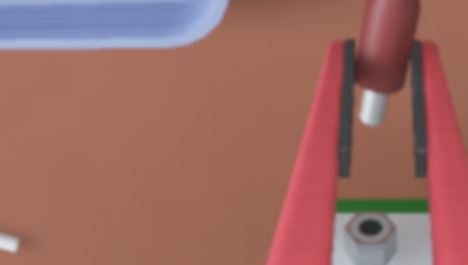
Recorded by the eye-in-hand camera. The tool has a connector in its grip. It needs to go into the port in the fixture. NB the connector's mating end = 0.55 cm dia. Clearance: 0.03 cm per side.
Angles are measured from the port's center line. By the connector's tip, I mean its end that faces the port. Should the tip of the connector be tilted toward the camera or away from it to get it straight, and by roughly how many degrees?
Away from the camera, 2°
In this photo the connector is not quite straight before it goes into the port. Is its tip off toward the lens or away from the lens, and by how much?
Toward the lens, 2°
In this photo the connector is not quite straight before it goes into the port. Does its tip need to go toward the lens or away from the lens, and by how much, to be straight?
Away from the lens, 2°
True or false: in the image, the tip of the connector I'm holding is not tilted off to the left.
False
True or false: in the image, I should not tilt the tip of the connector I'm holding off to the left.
True
